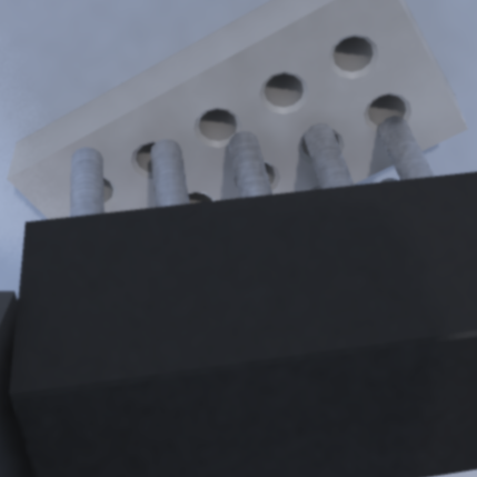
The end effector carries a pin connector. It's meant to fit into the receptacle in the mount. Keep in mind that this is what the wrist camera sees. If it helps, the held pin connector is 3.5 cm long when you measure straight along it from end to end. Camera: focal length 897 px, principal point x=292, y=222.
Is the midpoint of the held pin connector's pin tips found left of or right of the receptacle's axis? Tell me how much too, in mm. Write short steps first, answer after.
Leading end at x=245, y=175, receptacle at x=238, y=153
Gap along the axis ≈ 2.1 mm
Pushed straight in, it lands at x=244, y=163
Its miss has a component of 5.7 px right
Scale that way ≈ 9.28 px/mm
Offset = 5.7 / 9.28 = 0.6 mm
Final answer: 0.6 mm right

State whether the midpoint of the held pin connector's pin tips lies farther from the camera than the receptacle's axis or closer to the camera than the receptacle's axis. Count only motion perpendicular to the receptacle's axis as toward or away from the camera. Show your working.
Leading end at x=245, y=175, receptacle at x=238, y=153
Gap along the axis ≈ 2.1 mm
Pushed straight in, it lands at x=244, y=163
Its miss has a component of 10.2 px farther from the camera
Scale that way ≈ 7.44 px/mm
Offset = 10.2 / 7.44 = 1.4 mm
Final answer: Farther

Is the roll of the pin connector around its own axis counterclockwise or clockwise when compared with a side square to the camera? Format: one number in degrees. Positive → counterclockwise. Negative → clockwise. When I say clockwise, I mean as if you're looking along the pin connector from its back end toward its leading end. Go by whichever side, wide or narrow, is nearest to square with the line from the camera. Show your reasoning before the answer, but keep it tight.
Across its leading end, its midline runs from x=78, y=193 to x=403, y=158
Square to the camera, that would run from x=84, y=212 to x=403, y=138
So it's rolled about 9° clockwise
Final answer: -9

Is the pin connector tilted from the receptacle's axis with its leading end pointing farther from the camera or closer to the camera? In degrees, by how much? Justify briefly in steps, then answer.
If it were straight, the pin connector would be seen about 38° from end-on
It's seen about 36° from end-on
Its back end leans 38 - 36 = 2° closer to the camera, so its leading end points farther from the camera
Final answer: 2° farther

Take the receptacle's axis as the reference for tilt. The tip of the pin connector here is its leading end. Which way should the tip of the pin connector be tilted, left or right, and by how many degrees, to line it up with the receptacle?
Right, 6 degrees

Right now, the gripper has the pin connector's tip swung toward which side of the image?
Left

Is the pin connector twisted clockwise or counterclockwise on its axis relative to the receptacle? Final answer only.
Clockwise

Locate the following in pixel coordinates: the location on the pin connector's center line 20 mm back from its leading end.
x=275, y=302

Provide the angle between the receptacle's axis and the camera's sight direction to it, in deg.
37

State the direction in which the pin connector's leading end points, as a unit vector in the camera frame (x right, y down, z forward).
[-0.17, -0.61, 0.77]

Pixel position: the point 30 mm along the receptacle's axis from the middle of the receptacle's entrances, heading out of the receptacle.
x=250, y=371

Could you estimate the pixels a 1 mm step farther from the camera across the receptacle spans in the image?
7.5

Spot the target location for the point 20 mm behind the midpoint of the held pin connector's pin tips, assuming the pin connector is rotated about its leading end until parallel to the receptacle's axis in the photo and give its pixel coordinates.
x=253, y=312

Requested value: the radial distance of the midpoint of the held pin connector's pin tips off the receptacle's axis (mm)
1.5
